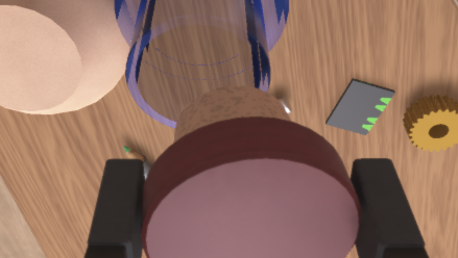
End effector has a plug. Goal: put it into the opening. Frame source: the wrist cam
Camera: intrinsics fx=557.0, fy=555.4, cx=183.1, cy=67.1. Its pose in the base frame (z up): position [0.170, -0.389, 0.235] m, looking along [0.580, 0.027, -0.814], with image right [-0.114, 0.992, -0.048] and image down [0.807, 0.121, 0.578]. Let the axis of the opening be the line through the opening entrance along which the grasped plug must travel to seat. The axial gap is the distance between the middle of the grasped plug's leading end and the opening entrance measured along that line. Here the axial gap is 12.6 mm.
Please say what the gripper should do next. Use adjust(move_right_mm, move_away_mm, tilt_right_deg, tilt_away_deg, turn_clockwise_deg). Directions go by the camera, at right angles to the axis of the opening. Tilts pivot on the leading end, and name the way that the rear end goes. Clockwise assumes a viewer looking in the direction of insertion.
adjust(-9.5, -8.8, -6, 2, 0)
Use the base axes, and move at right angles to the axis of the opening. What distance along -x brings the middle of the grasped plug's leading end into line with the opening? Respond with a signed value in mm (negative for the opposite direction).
7.3
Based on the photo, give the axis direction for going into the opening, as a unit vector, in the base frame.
[0.00, 0.00, -1.00]
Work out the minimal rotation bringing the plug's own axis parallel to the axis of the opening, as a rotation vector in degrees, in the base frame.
[5, 3, 0]
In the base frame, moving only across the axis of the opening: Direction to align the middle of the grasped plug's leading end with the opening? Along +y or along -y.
-y
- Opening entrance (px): (197, 78)
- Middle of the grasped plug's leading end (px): (232, 133)
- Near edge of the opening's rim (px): (196, 24)
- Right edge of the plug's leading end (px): (289, 130)
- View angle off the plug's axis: 40 degrees
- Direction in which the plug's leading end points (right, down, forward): [-0.05, -0.54, 0.84]
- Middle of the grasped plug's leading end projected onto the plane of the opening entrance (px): (231, 103)
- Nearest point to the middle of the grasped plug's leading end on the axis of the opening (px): (196, 107)
